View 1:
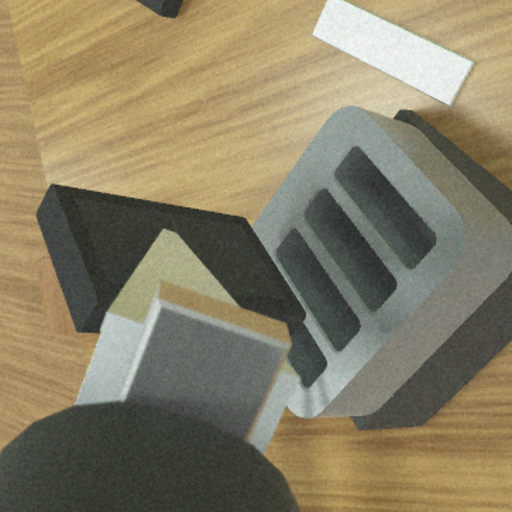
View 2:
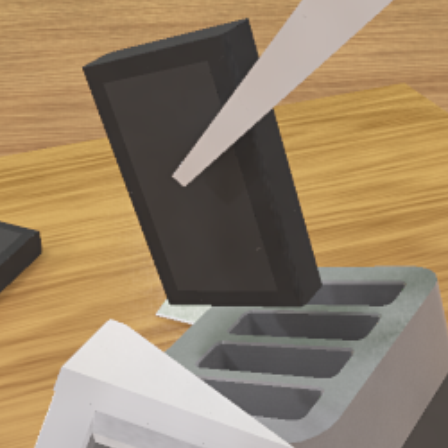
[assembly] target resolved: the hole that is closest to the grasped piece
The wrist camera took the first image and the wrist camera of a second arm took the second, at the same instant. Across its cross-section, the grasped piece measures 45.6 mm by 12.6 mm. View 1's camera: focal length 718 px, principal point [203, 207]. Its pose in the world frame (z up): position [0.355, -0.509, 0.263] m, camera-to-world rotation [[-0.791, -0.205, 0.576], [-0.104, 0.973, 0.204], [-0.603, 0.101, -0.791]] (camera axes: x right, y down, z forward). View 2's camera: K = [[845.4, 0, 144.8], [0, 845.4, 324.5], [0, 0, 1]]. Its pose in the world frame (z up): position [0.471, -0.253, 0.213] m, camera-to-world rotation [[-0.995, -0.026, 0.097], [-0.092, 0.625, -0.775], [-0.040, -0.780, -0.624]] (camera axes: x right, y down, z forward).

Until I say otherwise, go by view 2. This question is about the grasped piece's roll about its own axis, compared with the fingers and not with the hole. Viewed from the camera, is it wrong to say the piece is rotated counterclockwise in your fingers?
Yes
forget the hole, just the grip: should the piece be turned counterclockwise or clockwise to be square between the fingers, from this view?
counterclockwise
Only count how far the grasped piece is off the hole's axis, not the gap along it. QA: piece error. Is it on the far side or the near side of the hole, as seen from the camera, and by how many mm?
Far side, 1.6 mm
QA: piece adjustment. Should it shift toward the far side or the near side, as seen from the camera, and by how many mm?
Near side, 1.6 mm
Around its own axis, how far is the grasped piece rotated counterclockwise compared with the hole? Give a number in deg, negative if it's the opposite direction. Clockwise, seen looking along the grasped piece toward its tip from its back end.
0.6
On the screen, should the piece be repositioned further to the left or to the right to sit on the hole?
It should be repositioned further to the right.
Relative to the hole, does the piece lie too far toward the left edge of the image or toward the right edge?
It lies too far toward the left edge.
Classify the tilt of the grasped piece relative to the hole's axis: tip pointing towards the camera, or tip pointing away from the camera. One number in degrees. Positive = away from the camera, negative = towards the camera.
0.1
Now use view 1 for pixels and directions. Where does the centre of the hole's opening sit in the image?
[313, 286]
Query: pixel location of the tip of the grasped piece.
[263, 275]
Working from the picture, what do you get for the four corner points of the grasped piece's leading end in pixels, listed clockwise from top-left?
[243, 214], [308, 315], [286, 343], [225, 241]
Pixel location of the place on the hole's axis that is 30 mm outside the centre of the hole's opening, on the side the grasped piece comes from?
[246, 279]
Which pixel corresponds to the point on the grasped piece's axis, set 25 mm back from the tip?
[202, 268]
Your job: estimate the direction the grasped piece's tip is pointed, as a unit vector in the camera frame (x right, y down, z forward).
[0.79, 0.14, 0.60]
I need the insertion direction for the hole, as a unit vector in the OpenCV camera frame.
[0.79, 0.14, 0.60]
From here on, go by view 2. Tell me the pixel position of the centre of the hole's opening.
[270, 358]
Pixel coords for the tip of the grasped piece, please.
[242, 294]
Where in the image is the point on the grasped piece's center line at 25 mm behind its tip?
[215, 213]
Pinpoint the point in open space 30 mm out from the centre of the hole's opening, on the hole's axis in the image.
[241, 266]
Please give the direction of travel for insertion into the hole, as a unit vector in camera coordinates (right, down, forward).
[0.33, 0.85, 0.42]
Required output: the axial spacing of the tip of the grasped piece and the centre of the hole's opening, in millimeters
21.0
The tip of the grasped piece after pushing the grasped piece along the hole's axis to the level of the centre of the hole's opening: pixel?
[262, 357]
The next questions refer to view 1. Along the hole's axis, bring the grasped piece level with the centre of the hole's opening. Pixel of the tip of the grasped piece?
[309, 281]
